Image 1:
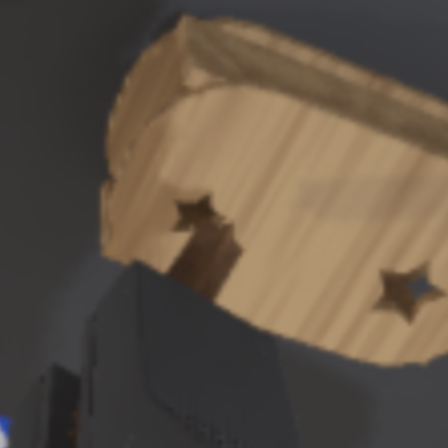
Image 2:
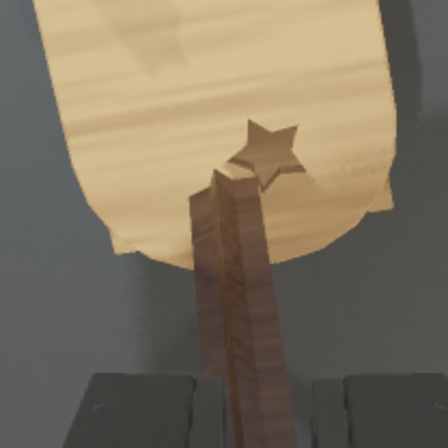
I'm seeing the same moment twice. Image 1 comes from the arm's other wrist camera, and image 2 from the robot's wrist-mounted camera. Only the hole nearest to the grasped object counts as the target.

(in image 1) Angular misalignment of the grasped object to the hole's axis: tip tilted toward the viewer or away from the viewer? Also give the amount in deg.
away, 10°
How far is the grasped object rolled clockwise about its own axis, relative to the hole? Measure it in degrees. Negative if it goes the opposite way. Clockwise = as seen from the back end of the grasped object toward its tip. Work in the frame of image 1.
11
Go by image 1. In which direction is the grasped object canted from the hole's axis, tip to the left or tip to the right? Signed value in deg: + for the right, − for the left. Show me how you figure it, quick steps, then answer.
Tip at (218, 239)
10 mm back along its center line: (199, 270)
If it were straight, that would be at (225, 279)
The difference has a component of 24.4 px to the left
At about 7.31 px/mm, that's 24.4 / 7.31 = 3.3 mm
Its back end leans asin(3.3 / 10) = 19° that way, so its tip points to the right
Final answer: 19
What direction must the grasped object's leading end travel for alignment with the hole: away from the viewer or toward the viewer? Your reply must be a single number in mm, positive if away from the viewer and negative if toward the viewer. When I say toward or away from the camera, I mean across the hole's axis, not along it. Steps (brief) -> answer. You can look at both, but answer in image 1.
Image 1: tip at (218, 239), hole at (197, 217)
Image 2: tip at (226, 194), hole at (268, 154)
Let g be the gap along the axis, d the offset away from image 1's camera, and s the offset to the right in image 1
s ≈ 2.6 mm
In image 1 it looks 3.5 mm out along the axis: 0.53 g + 0.85 d - 0.01 s = 3.5
In image 2 it looks 4.4 mm out along the axis: 0.31 g - 0.67 d - 0.67 s = 4.4
Solving: g = 12.3 mm, d = -3.5 mm
Final answer: 3.5
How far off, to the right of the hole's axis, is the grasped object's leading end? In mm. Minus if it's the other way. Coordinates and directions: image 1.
2.6
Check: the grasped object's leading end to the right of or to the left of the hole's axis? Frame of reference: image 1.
right
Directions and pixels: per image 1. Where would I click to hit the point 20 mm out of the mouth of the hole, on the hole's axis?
(208, 293)
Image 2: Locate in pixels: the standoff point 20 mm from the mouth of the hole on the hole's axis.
(266, 217)
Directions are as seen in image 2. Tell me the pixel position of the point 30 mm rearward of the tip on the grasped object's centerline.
(253, 421)
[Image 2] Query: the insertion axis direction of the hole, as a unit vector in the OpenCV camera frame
[0.01, -0.22, 0.98]
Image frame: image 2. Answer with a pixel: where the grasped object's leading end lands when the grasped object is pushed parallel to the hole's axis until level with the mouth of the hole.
(230, 158)
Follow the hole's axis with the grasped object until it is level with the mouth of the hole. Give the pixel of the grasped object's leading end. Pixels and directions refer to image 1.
(211, 195)
